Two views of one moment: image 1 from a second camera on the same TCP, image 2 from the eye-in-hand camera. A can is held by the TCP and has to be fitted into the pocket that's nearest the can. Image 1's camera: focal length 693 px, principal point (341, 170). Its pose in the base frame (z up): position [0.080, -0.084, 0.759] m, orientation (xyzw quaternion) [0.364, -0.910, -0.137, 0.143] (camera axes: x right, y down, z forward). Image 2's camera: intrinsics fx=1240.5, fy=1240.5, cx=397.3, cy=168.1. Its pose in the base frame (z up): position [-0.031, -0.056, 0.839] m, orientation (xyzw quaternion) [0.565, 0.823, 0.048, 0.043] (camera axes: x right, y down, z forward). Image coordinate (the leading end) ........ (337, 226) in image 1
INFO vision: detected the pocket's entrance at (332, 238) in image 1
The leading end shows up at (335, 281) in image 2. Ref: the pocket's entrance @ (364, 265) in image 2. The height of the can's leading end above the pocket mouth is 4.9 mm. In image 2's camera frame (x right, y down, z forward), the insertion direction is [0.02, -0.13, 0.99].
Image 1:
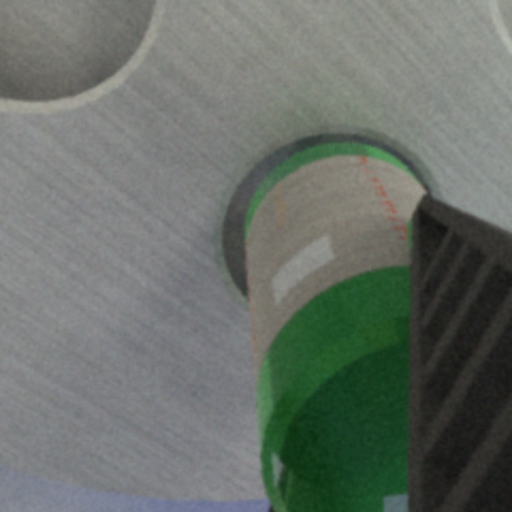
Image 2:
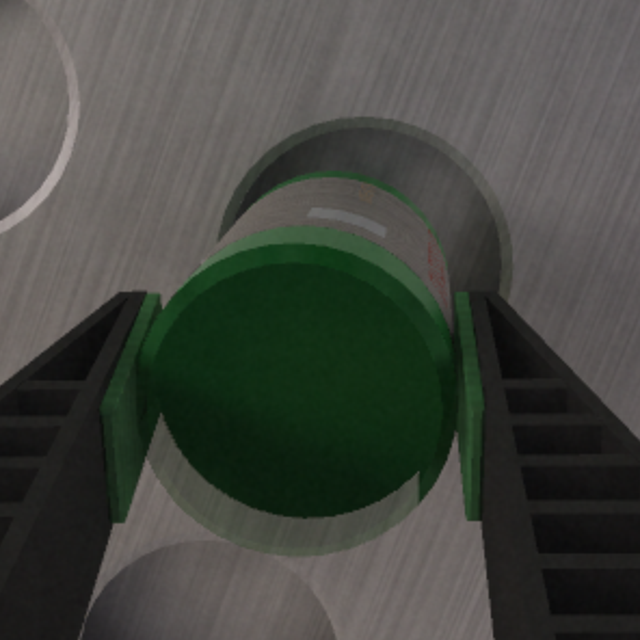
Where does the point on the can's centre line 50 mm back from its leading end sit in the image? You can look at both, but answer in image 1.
(387, 367)

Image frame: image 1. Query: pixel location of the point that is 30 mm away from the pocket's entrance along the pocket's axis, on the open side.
(356, 309)

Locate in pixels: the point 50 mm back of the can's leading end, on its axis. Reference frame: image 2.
(308, 362)

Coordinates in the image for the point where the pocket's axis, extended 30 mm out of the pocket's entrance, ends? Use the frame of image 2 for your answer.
(355, 304)

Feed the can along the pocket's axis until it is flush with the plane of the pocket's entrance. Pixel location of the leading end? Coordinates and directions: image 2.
(337, 275)

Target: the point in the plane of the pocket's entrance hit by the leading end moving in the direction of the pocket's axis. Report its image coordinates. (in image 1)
(333, 217)

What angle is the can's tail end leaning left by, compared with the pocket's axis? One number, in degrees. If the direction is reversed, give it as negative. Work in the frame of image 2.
0

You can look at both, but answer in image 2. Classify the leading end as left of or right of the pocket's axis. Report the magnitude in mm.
Left, 4.8 mm

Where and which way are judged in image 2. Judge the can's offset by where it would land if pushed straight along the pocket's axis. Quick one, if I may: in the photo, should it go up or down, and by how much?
Up, 1.9 mm

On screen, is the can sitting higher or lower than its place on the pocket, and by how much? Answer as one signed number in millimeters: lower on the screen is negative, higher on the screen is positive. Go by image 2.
-1.9 mm

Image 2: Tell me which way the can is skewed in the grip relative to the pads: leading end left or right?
Right

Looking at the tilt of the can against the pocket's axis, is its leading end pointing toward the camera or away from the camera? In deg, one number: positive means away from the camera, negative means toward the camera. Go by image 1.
0
